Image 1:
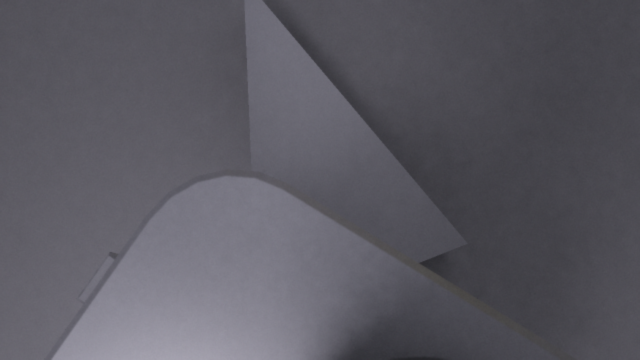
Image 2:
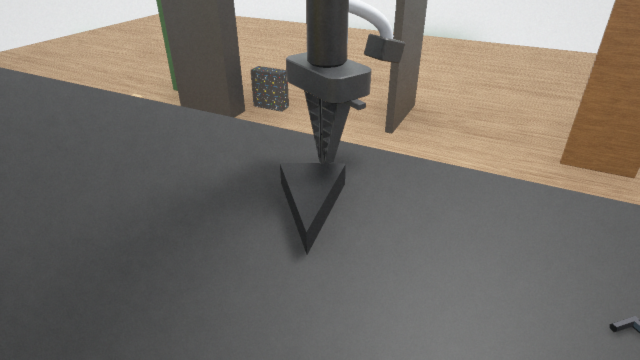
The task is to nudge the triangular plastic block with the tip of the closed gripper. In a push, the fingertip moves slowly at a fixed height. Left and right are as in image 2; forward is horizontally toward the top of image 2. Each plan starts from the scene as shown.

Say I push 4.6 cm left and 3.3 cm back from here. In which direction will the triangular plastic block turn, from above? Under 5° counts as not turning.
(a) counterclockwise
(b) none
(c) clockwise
a

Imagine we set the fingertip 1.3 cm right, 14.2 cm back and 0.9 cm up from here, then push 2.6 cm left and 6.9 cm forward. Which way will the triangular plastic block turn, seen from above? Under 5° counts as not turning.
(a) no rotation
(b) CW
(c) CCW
b

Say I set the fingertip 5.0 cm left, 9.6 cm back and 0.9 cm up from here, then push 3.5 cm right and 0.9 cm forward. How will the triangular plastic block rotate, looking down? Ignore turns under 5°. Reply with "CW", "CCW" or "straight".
CCW

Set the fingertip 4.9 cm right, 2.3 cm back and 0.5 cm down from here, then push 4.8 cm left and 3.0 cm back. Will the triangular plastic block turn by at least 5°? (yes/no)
yes

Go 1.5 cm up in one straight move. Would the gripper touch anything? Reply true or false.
false

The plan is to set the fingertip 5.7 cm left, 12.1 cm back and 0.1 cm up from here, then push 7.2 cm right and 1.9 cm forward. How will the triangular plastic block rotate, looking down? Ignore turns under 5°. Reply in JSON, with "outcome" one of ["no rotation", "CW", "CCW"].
{"outcome": "CCW"}
